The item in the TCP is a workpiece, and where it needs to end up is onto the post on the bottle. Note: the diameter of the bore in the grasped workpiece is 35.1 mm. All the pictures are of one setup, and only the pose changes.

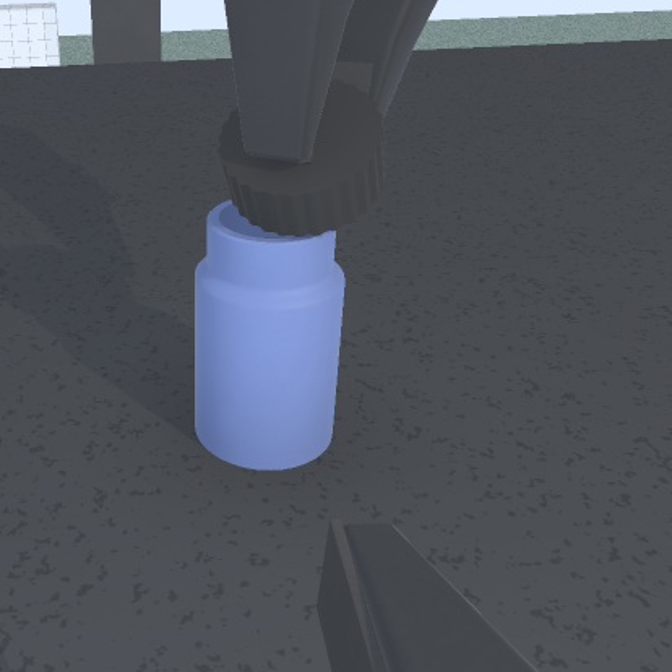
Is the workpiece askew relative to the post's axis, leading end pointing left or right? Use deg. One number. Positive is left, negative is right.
-9

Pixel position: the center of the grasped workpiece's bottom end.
(306, 175)

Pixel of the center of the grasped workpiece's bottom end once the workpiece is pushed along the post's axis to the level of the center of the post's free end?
(303, 214)

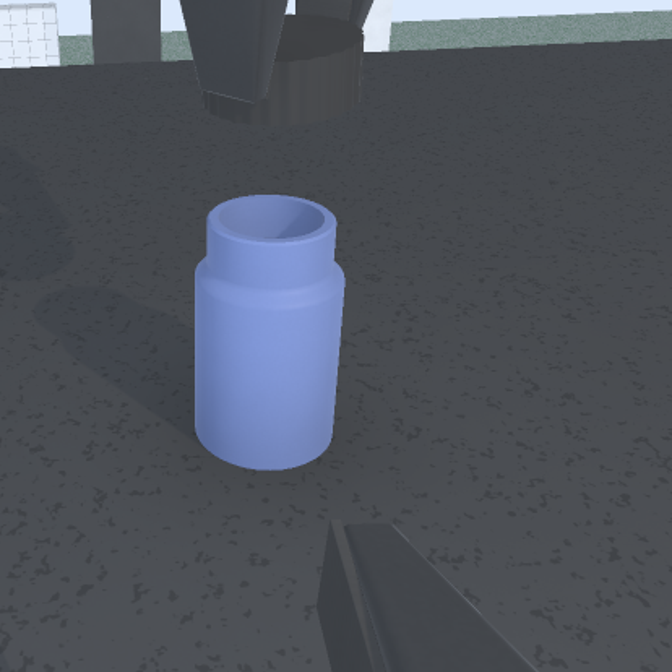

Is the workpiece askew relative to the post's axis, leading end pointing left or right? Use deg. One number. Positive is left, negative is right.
-3

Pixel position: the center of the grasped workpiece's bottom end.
(280, 96)

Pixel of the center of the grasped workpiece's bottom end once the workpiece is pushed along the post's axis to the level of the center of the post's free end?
(275, 205)

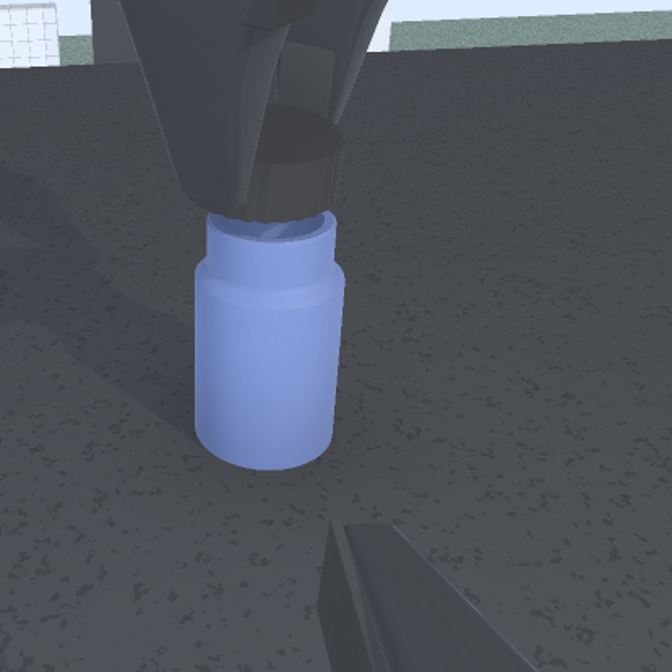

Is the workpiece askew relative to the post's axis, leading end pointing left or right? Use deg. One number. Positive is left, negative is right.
+3

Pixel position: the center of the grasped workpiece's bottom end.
(258, 186)

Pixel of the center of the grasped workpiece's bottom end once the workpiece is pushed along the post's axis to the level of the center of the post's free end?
(257, 214)

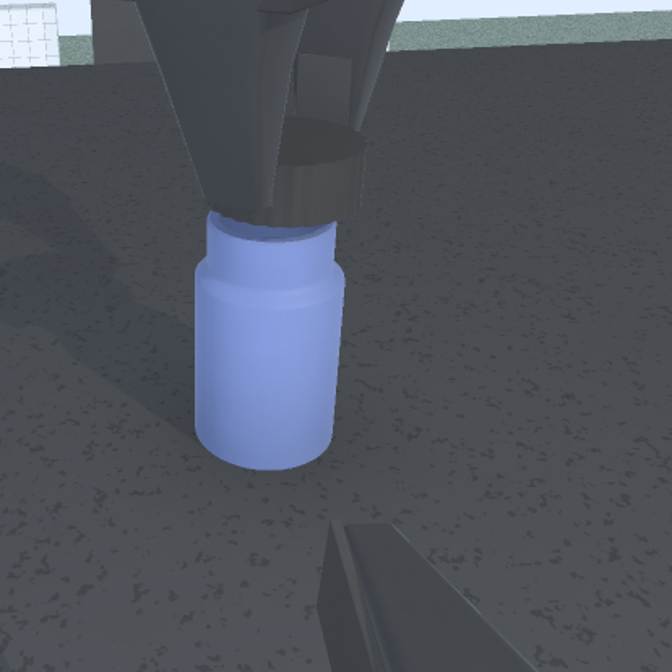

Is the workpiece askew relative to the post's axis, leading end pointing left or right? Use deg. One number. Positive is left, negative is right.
0

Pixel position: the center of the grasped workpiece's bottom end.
(282, 196)

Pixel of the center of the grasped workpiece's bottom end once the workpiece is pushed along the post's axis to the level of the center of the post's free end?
(281, 218)
